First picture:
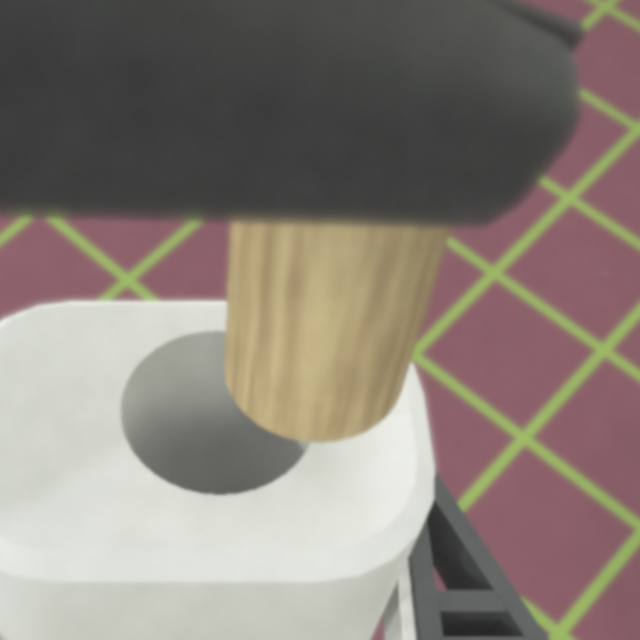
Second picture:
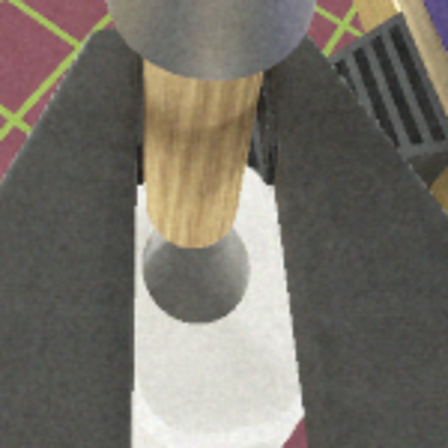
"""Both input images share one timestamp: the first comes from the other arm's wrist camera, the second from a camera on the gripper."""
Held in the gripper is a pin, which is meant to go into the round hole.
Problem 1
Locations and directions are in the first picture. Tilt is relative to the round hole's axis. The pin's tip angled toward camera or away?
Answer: toward

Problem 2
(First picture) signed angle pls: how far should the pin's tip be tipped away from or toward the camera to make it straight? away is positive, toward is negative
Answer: +2°

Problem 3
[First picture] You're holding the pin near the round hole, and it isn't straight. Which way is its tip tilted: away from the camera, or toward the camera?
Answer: toward

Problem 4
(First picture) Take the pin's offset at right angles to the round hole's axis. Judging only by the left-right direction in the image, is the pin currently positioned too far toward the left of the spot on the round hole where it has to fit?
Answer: No

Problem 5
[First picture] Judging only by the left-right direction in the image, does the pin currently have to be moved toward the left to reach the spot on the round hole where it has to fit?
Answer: Yes
